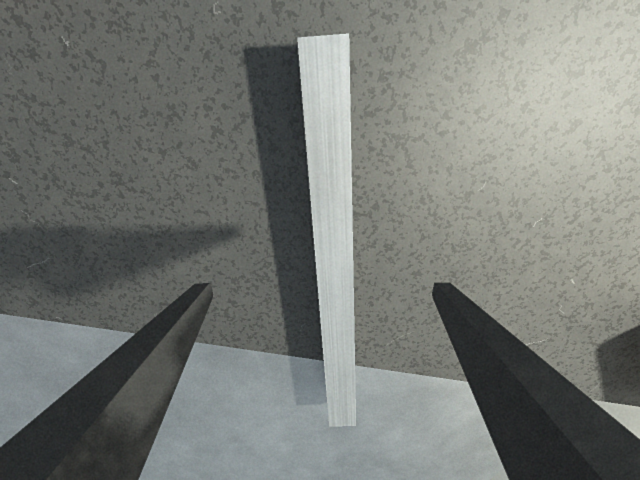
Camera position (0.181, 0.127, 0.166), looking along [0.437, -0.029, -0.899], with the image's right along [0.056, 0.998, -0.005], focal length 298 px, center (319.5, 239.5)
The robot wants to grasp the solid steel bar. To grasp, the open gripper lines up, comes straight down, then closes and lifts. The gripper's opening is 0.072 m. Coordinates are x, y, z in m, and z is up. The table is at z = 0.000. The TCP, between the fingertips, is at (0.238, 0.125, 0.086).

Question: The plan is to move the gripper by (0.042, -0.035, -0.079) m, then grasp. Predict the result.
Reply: A finger hits the solid steel bar on the way in.
